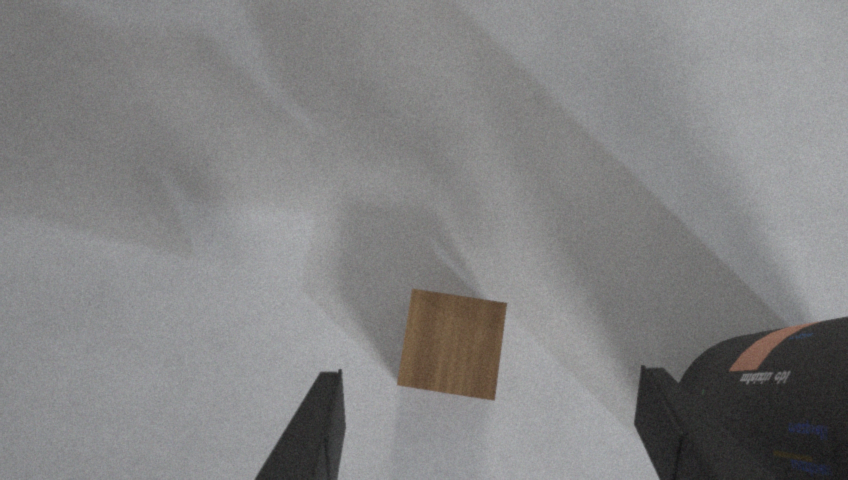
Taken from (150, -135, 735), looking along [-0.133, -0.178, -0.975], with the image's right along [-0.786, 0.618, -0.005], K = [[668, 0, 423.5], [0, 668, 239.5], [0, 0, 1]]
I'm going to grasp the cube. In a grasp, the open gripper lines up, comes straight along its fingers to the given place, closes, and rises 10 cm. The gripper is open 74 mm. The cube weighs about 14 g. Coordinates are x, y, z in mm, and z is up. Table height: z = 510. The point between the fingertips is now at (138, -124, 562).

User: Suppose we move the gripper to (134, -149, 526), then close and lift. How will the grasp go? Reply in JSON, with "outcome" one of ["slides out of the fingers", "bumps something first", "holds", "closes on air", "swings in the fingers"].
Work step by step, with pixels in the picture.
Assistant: Open fingertips: (323, 325) and (559, 322)
Their height above the table: 16 mm
Way in: clear.
The fingers overlap it by 22 mm from their tips.
Width at the pads: 30 mm
Once gripped, the pads press on it head-on.
Weight: about 14 g
Center of mass: (451, 346)
The pads can hold that.
Answer: {"outcome": "holds"}

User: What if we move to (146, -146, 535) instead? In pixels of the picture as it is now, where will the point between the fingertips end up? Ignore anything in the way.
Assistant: (414, 354)

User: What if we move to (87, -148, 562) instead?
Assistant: (582, 205)

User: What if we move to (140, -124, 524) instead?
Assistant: (474, 399)

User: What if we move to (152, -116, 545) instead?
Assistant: (464, 451)

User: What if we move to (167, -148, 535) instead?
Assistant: (354, 392)

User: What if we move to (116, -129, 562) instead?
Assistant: (544, 326)
